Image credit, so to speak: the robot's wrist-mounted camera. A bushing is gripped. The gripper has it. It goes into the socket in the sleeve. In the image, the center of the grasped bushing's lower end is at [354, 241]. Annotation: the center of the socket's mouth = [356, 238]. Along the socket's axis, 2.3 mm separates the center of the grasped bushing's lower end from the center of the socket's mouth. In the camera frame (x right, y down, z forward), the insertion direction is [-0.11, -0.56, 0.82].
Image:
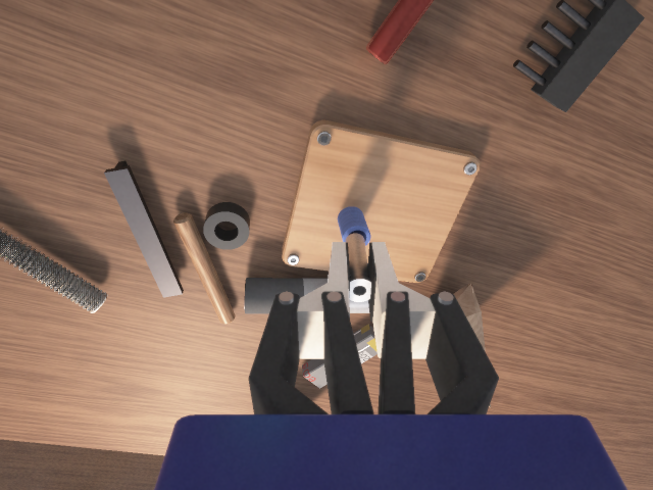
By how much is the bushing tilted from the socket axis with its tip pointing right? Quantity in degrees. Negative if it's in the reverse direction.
6.4
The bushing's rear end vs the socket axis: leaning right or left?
Left
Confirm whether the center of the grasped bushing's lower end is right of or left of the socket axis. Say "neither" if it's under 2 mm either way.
neither
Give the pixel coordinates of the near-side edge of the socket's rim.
[354, 230]
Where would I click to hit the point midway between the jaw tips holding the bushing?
[357, 264]
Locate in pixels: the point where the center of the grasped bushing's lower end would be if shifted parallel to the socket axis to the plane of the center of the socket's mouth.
[354, 238]
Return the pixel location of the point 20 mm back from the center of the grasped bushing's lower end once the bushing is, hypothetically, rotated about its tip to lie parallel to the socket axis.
[363, 269]
